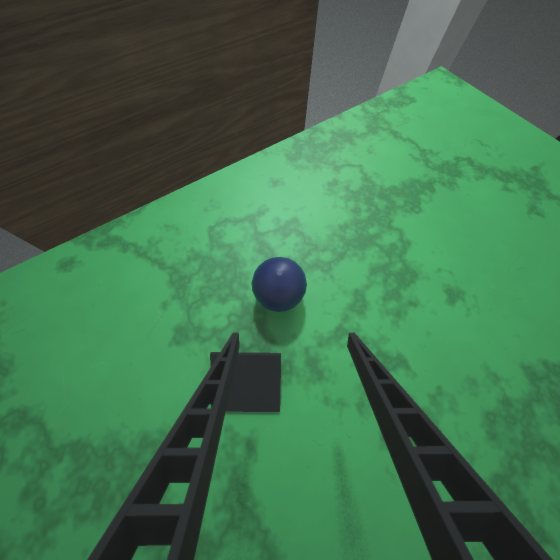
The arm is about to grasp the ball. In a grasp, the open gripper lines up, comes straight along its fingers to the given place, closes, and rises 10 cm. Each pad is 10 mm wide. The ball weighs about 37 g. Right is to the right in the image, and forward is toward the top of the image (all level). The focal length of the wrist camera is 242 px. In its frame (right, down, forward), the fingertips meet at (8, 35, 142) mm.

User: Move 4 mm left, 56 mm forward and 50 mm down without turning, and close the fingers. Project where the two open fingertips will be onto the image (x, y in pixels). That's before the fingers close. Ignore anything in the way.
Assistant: (246, 282) and (320, 283)

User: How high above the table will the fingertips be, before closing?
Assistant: 32 mm

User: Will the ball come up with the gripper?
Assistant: Yes.

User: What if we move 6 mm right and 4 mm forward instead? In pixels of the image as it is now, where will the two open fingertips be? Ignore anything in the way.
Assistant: (248, 332) and (356, 332)

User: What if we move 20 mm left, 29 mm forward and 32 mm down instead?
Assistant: (220, 306) and (305, 306)

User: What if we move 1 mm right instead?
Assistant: (240, 339) and (349, 339)

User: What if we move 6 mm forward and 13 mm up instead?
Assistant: (236, 323) and (353, 323)
